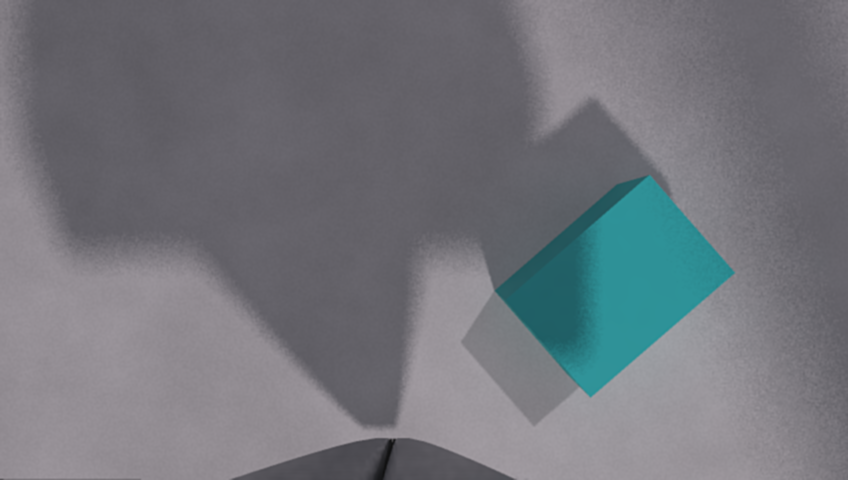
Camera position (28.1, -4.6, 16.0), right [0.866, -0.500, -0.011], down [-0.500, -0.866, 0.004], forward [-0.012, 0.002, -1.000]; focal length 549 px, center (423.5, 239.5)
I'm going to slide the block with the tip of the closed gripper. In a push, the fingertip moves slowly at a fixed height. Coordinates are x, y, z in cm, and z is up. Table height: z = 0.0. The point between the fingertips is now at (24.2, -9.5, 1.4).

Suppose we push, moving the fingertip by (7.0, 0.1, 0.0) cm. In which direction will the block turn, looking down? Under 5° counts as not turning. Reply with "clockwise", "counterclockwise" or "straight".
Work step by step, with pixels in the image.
The push goes from (392, 469) to (619, 334).
In the image, it goes mostly right.
The center of mass is at (604, 282).
The push's line passes below the center of mass.
Pushing right, below the center of mass, turns it counterclockwise.
Answer: counterclockwise
